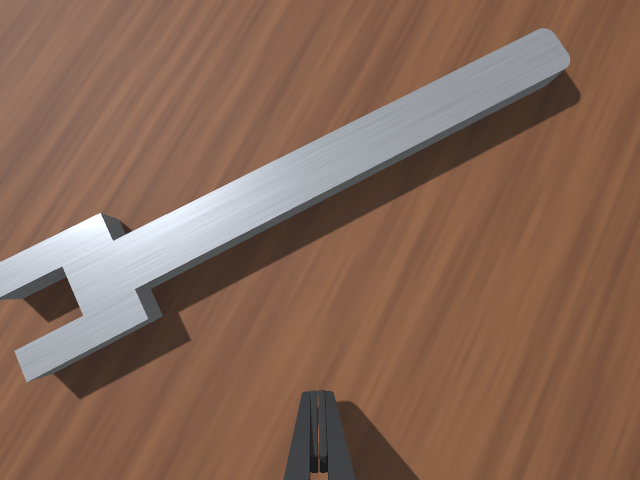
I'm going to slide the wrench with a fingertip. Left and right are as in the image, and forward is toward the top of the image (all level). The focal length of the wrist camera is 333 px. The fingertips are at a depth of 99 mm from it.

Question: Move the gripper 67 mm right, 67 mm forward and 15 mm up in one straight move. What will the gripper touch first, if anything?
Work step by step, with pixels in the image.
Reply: Path of the gripper's tip: [317, 398] to [554, 164]
Height above the table: 4 mm to 19 mm
Nothing is in the way.
Answer: Nothing

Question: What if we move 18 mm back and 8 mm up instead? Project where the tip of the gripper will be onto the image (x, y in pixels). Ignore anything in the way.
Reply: [318, 478]
